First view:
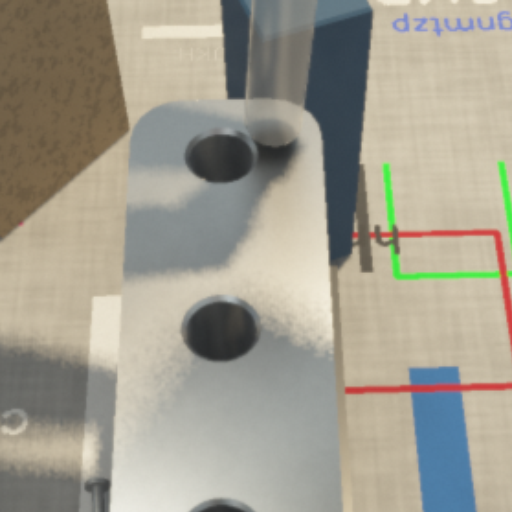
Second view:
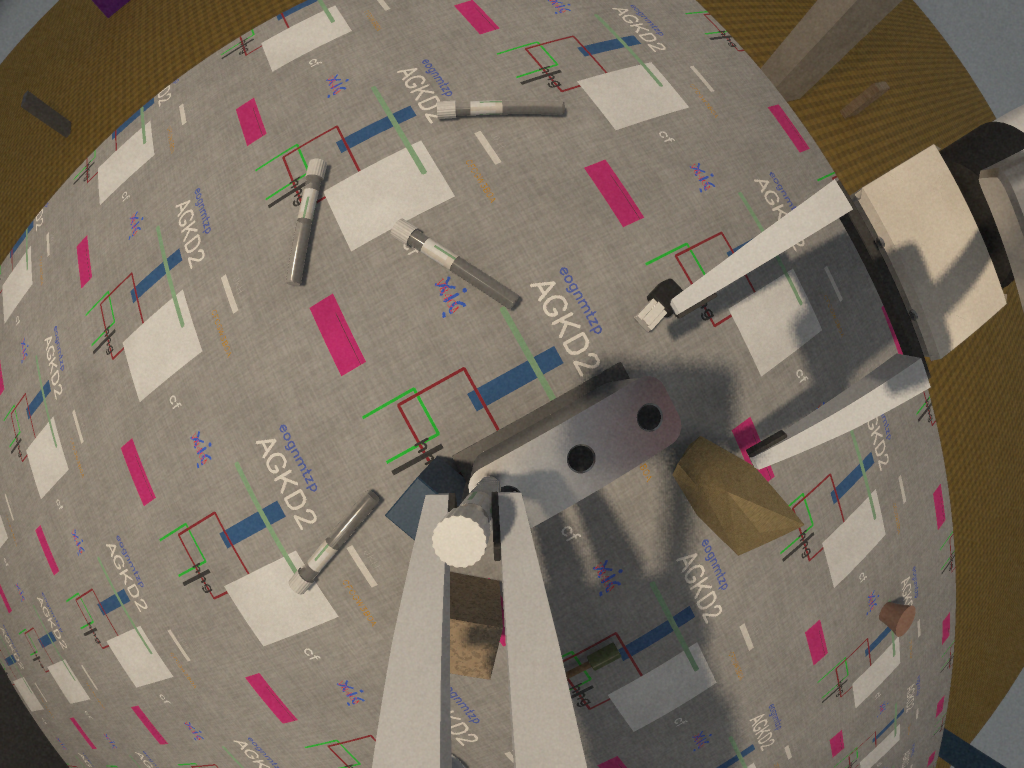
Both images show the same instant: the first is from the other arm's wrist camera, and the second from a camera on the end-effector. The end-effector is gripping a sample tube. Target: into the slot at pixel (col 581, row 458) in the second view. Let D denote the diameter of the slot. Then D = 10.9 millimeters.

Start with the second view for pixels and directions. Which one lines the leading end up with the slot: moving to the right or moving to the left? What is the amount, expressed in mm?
38.1 mm right
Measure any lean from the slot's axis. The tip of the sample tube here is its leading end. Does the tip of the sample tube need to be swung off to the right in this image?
No.
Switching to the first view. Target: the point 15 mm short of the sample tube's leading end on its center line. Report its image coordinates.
[279, 54]
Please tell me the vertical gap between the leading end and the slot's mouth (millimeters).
2.1
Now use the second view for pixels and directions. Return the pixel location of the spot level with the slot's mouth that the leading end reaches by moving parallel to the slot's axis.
[489, 486]
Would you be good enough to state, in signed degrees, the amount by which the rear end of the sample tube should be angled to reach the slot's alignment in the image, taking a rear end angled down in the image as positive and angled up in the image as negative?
+3°
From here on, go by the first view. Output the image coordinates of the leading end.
[272, 127]
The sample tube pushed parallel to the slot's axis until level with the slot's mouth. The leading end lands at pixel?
[272, 136]
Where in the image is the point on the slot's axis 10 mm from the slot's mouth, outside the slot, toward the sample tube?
[217, 289]
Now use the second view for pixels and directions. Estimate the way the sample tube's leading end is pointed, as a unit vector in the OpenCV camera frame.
[0.03, 0.09, 1.00]
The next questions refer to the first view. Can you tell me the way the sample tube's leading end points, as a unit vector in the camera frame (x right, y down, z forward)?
[-0.09, 0.51, 0.85]
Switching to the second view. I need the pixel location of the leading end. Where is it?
[489, 487]
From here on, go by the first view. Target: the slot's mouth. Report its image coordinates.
[221, 327]
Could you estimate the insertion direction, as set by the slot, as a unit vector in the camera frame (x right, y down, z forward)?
[-0.01, 0.47, 0.89]
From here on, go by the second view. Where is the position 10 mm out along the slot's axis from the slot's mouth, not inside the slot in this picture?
[586, 462]
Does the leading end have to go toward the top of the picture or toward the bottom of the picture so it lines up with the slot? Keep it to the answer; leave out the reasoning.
Up
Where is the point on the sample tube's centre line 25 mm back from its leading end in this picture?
[483, 498]
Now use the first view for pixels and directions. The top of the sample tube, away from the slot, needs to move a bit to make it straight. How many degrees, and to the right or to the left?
5° to the left
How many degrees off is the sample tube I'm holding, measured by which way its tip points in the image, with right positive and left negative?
-5°
